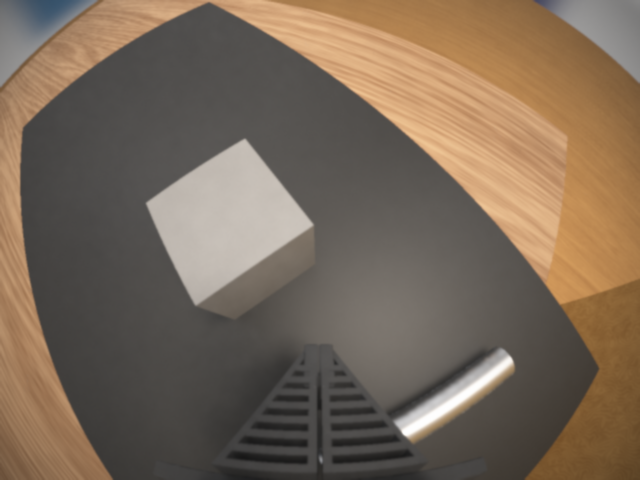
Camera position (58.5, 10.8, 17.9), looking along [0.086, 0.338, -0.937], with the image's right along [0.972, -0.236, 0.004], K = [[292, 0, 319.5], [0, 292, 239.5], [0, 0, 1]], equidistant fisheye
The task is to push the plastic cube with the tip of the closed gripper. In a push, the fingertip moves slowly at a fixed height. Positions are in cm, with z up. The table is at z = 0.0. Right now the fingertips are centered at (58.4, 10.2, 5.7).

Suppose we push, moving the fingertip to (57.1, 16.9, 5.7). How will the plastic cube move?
It slides, and turns counterclockwise by about 20° (seen from above).
